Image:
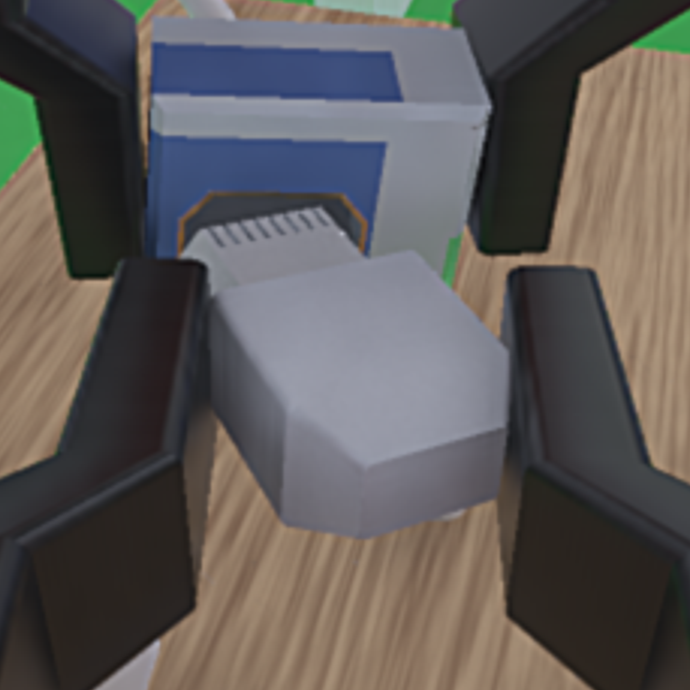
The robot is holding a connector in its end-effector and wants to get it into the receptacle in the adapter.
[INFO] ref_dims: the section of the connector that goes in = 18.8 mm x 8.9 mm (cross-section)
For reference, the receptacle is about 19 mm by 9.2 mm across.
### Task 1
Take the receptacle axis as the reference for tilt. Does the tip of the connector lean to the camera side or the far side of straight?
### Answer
It leans to the far side, by 6°.
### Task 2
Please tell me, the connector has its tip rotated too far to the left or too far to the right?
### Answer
Too far to the left.
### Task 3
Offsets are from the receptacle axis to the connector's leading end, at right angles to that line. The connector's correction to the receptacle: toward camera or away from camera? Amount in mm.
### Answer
Away from camera, 2 mm.
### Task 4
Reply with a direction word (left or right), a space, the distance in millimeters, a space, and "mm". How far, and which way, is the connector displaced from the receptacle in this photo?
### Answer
left 2 mm
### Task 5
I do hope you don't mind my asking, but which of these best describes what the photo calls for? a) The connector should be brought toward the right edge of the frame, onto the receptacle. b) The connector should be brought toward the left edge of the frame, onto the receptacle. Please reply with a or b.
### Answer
a
